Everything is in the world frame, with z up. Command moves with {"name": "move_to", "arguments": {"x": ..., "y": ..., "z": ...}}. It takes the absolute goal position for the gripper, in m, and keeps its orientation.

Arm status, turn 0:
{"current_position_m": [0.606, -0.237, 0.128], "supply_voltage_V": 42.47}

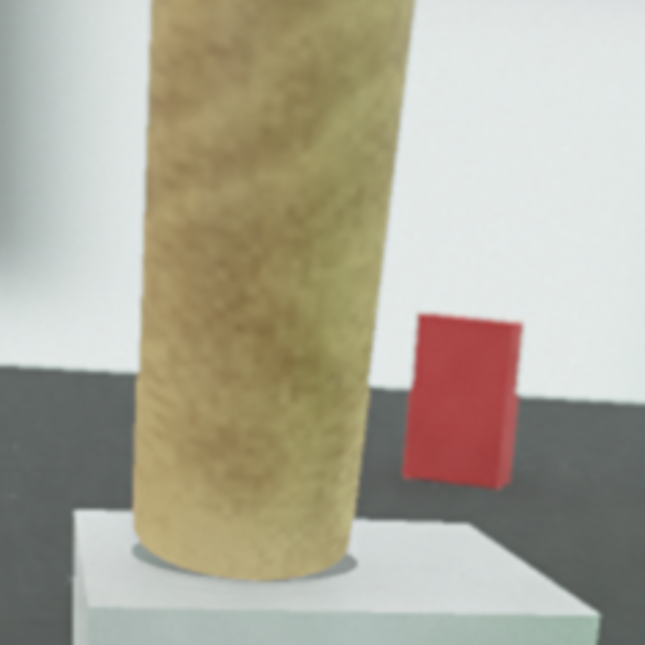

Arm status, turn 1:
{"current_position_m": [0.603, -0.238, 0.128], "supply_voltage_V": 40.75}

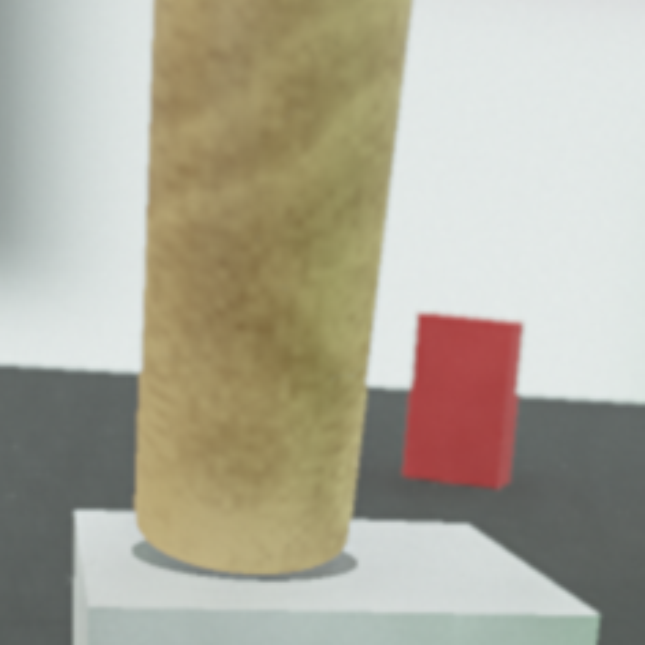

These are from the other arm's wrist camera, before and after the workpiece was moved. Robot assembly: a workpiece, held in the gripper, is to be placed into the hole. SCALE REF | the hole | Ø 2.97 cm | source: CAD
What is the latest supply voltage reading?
40.75 V

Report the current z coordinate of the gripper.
0.128

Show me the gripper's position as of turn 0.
[0.606, -0.237, 0.128]
